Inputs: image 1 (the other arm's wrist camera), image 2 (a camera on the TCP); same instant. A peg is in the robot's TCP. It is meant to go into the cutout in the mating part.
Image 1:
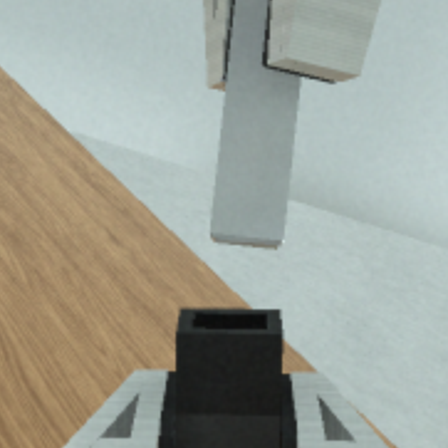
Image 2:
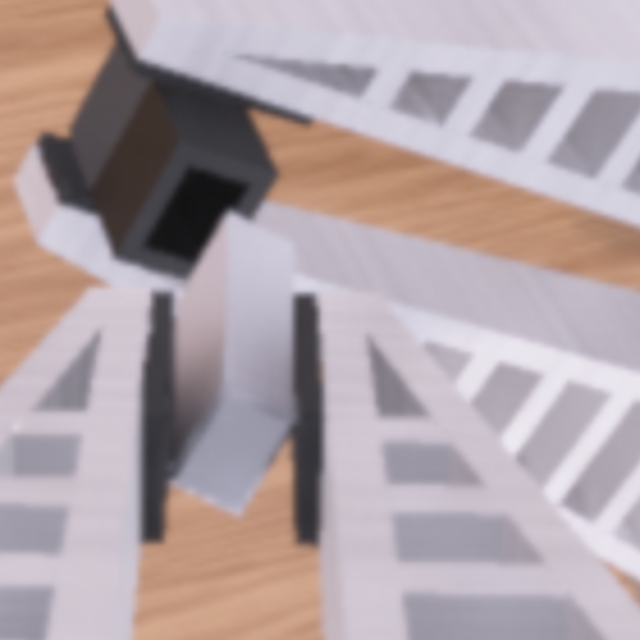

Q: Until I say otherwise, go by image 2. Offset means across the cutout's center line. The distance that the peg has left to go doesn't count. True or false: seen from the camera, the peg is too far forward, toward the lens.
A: True
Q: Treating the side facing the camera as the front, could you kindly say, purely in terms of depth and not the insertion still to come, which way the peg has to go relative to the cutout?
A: Toward the back
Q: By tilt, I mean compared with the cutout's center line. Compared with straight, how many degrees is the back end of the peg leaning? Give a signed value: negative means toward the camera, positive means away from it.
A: -18°
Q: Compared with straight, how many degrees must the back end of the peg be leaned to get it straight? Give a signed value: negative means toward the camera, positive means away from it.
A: +18°
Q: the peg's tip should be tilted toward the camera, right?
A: yes
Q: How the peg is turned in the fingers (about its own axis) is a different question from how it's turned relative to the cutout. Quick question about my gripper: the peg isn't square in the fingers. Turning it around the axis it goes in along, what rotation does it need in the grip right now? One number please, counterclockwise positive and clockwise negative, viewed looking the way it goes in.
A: 27°
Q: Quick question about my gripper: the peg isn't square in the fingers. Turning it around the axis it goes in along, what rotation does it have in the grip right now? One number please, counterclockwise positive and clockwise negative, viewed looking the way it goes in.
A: -27°
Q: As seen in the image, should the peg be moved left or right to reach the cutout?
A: Left
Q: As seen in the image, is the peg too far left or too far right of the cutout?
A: Too far right
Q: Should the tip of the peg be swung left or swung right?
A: It should be swung left.
